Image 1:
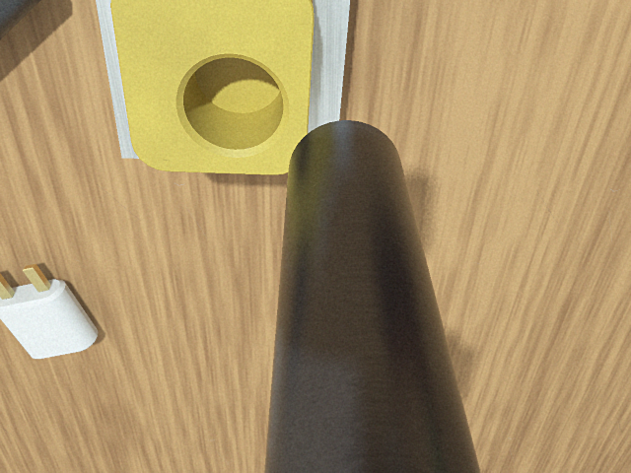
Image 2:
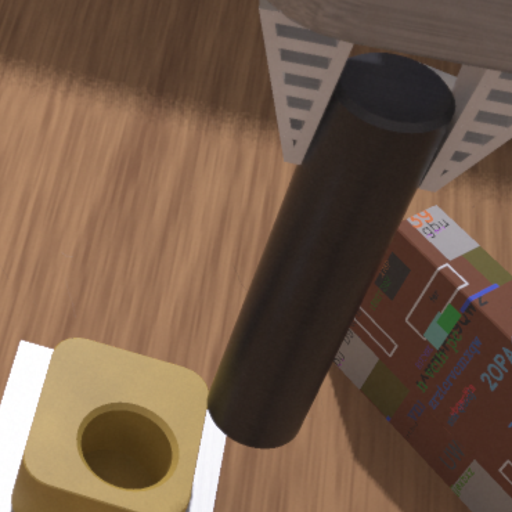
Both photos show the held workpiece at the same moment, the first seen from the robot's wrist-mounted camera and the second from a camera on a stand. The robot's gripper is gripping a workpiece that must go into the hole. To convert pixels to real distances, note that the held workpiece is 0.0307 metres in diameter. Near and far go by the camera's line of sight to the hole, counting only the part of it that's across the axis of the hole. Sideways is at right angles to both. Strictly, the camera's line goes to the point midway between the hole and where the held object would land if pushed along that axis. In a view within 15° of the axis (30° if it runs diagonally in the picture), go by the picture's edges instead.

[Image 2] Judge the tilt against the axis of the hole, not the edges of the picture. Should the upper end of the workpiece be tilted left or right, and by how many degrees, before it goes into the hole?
Right, 2 degrees

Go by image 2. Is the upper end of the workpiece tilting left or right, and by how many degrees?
Left, 2 degrees

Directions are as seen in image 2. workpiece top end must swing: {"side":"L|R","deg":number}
{"side":"R","deg":2}

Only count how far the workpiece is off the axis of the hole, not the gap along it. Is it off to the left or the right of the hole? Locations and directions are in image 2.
right

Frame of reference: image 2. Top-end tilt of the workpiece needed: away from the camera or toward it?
The top end needs tilting 3° toward the camera.

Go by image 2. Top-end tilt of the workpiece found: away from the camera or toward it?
The top end is tilted 3° away from the camera.
